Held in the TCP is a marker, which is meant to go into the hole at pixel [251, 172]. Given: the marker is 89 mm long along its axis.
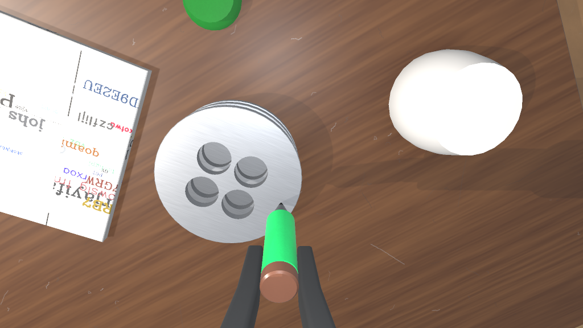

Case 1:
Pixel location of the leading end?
x=281, y=203
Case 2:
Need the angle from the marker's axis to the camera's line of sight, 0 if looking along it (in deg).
25.6°
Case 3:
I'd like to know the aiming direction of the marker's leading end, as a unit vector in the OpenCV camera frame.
[-0.02, -0.32, 0.95]
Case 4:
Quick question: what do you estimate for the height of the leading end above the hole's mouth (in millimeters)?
1.2 mm
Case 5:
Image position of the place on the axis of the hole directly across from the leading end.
x=250, y=172
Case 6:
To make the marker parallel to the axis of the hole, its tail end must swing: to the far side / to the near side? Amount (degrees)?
0.0°
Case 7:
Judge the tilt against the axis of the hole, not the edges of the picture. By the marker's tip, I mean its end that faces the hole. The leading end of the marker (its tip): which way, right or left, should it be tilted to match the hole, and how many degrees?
Left, 1.7°
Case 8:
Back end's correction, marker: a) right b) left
a
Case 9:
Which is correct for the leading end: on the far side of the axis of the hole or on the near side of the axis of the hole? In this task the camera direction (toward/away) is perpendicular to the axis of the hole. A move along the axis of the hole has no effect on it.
far side
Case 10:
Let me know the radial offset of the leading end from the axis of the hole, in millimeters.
32.1 mm
